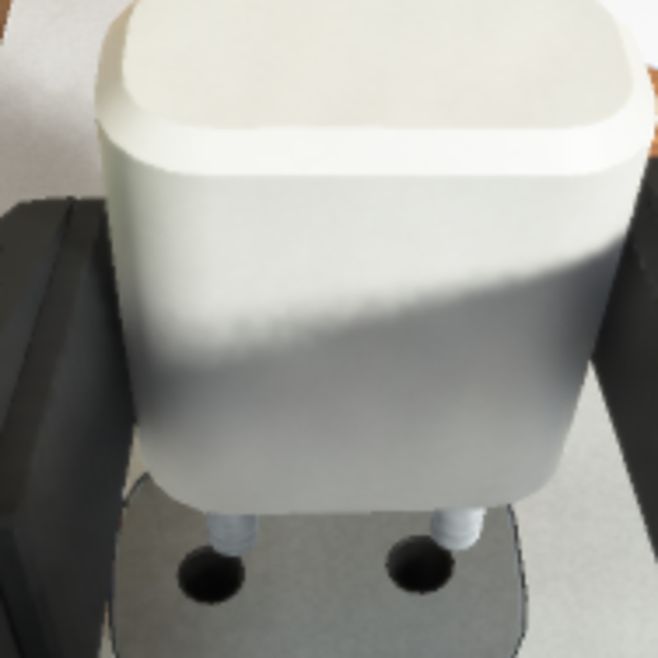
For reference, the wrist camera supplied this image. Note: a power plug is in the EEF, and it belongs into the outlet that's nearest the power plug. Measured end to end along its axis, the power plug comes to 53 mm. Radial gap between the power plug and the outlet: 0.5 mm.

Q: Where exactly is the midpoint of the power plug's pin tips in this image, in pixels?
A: (344, 534)
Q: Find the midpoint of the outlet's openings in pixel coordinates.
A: (315, 569)
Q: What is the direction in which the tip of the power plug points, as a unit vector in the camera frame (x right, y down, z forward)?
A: [-0.09, 0.67, 0.73]
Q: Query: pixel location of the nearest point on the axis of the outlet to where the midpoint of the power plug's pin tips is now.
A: (312, 529)
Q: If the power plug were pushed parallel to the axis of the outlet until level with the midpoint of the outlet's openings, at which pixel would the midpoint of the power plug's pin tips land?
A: (345, 574)
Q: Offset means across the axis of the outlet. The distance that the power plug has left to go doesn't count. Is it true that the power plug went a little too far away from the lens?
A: No
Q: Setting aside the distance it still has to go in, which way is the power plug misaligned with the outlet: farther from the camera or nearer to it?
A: Nearer
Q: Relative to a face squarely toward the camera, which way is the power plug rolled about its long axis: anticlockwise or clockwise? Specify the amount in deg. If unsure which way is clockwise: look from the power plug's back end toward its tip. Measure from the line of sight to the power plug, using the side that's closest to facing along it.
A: Anticlockwise, 6.2 degrees
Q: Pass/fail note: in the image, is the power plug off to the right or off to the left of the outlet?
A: Off to the right
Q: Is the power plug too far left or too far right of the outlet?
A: right
